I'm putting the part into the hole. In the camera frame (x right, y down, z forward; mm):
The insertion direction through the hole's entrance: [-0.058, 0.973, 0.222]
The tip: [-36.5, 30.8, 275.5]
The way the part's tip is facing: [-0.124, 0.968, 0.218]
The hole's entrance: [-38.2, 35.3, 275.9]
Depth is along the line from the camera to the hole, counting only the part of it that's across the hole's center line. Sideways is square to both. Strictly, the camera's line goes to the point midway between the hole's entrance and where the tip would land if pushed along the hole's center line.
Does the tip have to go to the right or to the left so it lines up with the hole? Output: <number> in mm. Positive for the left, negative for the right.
1.6
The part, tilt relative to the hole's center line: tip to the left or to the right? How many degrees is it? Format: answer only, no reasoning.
left, 4 degrees
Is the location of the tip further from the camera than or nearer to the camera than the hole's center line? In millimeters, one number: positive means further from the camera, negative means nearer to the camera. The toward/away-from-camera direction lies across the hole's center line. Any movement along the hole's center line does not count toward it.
0.4
